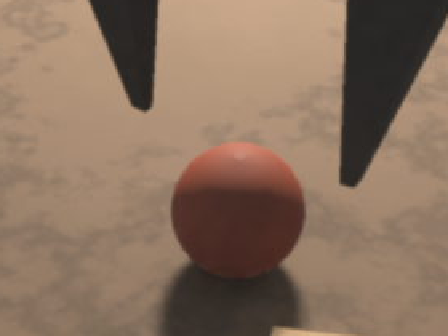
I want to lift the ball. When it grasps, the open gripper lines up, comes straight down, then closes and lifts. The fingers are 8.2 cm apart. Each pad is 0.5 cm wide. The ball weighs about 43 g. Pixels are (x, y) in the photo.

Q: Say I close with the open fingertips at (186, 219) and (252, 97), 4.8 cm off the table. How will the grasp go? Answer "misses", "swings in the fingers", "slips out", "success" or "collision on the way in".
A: slips out
